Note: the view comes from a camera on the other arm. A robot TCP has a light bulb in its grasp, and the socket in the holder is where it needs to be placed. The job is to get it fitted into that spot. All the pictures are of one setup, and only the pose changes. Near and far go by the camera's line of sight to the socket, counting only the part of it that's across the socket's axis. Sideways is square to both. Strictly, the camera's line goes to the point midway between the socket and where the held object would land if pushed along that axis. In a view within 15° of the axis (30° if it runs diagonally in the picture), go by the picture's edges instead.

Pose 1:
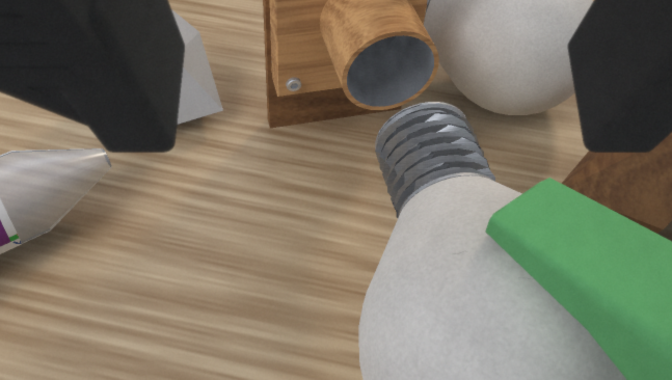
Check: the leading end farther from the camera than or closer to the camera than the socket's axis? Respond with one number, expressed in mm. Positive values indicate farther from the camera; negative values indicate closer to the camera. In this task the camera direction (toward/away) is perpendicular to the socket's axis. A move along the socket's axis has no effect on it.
-2.7

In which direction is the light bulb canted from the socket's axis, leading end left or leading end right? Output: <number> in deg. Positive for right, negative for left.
2.9

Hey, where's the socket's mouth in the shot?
(390, 72)

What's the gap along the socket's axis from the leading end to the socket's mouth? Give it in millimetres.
28.7 mm

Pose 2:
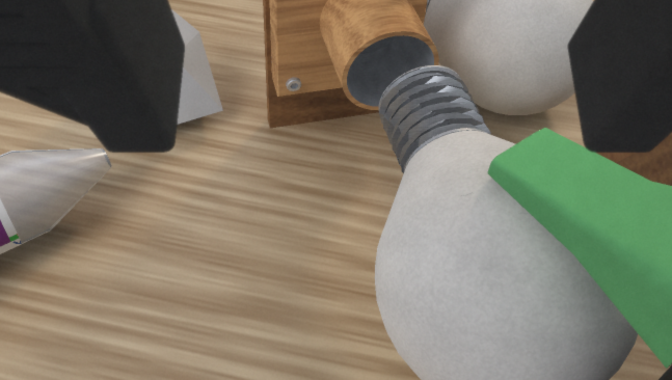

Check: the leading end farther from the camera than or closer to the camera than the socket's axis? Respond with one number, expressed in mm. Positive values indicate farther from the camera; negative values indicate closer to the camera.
2.5

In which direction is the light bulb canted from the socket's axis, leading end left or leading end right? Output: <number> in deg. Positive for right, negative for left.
1.2

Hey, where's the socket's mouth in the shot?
(390, 72)

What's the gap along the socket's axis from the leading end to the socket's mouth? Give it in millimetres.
11.6 mm

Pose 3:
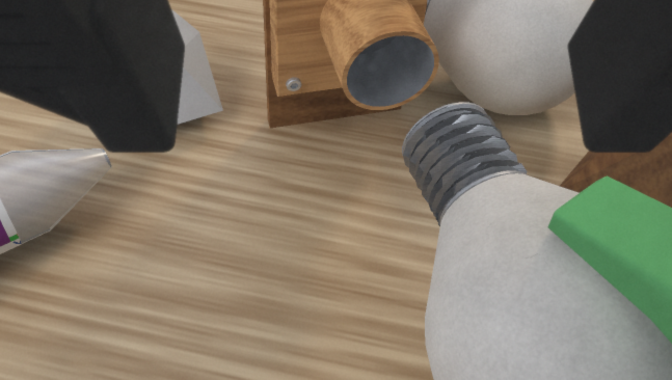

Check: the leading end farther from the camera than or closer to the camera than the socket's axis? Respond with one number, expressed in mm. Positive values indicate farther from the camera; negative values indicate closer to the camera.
2.6

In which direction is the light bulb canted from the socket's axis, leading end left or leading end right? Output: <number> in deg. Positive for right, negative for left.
-3.5

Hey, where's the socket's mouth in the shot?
(390, 72)

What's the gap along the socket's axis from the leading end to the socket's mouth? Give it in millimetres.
27.7 mm

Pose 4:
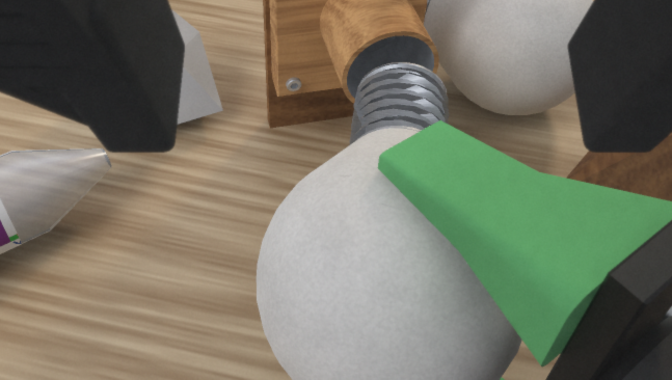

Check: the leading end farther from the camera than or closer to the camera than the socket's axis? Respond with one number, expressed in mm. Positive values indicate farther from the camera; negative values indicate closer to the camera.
-2.8

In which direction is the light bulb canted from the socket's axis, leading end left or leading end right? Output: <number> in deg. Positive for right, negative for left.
18.5

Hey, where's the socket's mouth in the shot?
(390, 72)

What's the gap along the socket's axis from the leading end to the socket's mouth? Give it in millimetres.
12.8 mm

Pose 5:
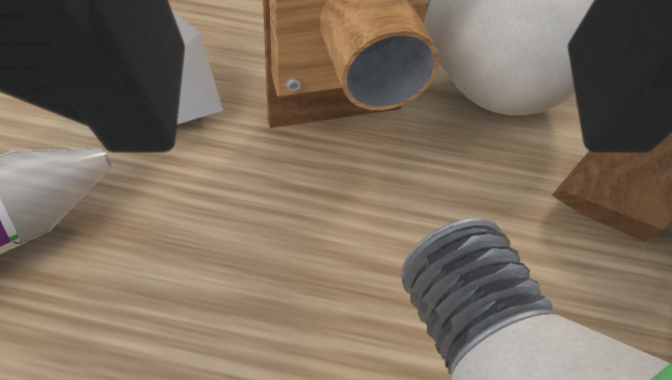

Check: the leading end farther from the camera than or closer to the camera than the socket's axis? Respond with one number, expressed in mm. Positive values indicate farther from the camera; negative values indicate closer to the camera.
-4.0

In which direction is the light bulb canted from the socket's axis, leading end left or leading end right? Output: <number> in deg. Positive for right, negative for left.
-6.4

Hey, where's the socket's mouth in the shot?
(390, 72)

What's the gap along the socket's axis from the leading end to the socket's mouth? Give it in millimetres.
64.8 mm

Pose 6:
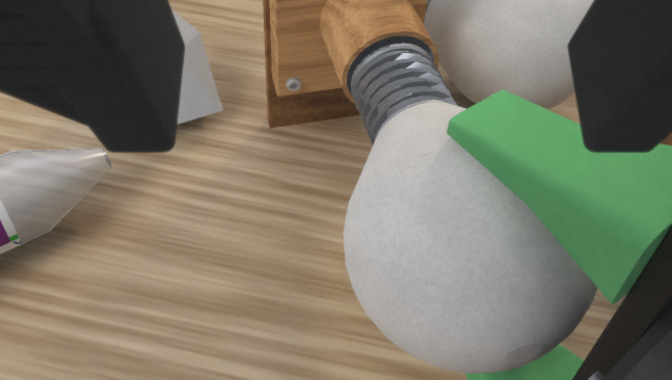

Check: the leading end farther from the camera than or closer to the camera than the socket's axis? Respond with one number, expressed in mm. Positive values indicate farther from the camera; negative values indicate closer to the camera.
-0.1

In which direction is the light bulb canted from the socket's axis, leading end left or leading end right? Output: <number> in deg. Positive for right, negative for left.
-0.1

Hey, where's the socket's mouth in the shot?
(390, 72)

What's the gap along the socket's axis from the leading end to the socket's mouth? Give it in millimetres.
1.5 mm

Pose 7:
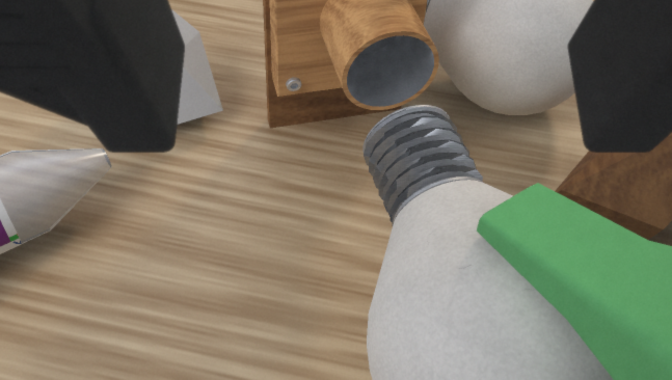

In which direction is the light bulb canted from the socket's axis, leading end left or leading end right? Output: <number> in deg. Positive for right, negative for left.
-0.8

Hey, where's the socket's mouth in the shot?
(390, 72)

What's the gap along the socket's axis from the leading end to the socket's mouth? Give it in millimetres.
25.0 mm

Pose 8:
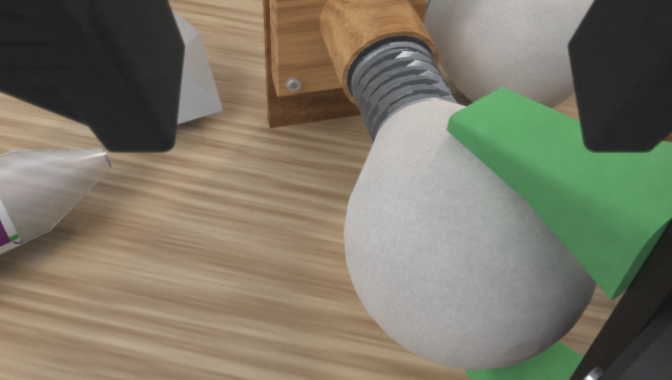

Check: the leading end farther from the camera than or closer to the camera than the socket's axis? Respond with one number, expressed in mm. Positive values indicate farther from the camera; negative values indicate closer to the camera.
0.0

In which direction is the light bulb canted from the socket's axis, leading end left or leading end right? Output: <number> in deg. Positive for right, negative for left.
0.0

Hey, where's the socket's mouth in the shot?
(390, 72)

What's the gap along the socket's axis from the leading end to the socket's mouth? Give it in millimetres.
0.7 mm
